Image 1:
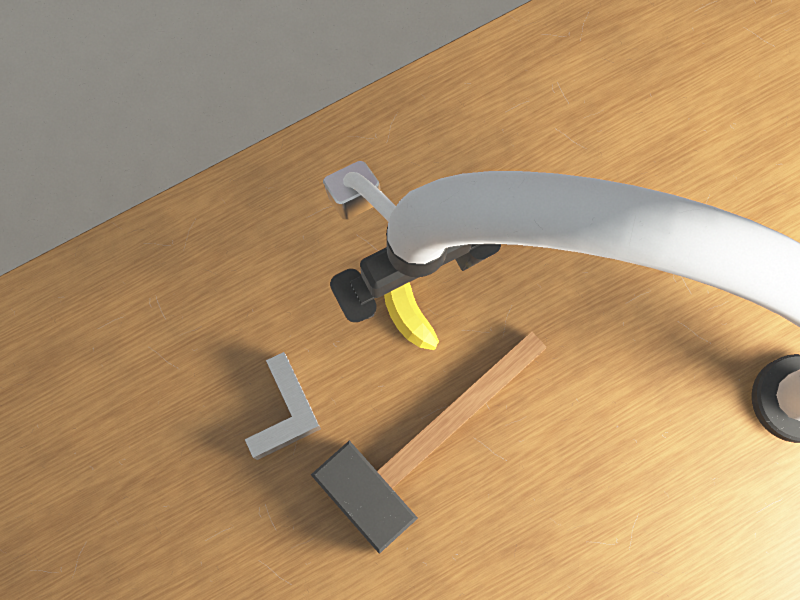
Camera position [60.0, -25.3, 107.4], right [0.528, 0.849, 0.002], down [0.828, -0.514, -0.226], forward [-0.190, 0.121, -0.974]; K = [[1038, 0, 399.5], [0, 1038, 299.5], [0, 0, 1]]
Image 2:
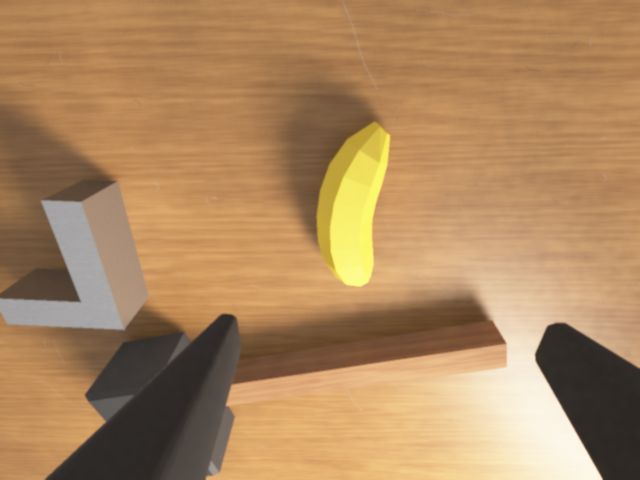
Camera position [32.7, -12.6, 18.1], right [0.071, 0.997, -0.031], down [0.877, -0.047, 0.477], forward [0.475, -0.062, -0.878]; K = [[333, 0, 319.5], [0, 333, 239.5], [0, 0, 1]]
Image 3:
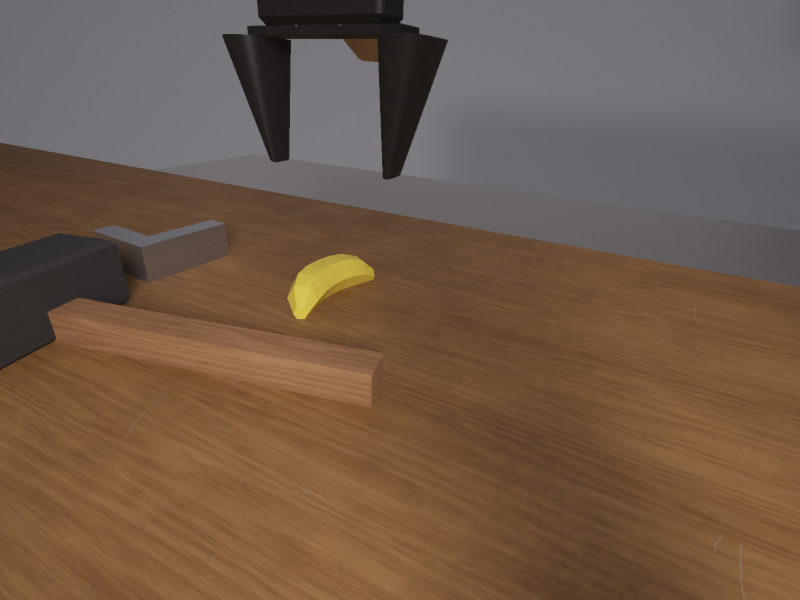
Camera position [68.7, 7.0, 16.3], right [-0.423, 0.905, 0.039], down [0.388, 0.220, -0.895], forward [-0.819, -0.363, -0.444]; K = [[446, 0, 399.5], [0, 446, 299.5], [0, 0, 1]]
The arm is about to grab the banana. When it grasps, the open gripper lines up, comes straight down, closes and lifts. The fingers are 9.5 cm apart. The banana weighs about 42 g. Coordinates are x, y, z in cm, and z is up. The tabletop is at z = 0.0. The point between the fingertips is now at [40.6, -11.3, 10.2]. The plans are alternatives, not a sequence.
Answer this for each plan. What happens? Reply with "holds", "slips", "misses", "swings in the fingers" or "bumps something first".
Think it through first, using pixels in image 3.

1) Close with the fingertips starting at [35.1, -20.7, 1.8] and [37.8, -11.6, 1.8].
Open fingertips: [284, 237] and [349, 263]
Their height above the table: 1.8 cm
Way in: a finger hits the banana at [344, 258].
Answer: bumps something first

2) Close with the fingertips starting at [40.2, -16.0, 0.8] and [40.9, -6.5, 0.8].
Open fingertips: [291, 273] and [385, 300]
Their height above the table: 0.8 cm
Way in: clear.
The fingers overlap it by 1.8 cm from their tips.
Width at the pads: 3.0 cm
Once gripped, the pads press on it head-on.
Weight: about 42 g
Center of mass: [327, 279], 0.3 cm horizontally from the middle of where it's gripped
The pads can hold that.
Answer: holds
